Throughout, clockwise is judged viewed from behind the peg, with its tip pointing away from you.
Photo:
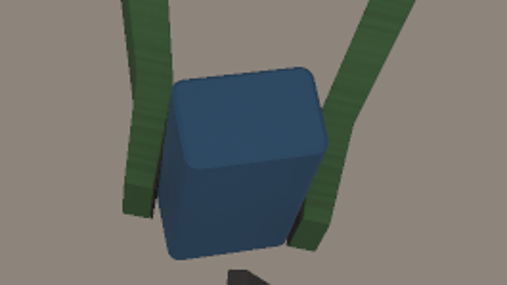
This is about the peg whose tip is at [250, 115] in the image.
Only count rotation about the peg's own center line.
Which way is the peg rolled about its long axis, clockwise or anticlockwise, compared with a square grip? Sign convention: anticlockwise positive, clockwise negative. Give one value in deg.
-20
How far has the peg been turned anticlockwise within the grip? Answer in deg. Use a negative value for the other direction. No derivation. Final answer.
-20
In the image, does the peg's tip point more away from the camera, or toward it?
Toward
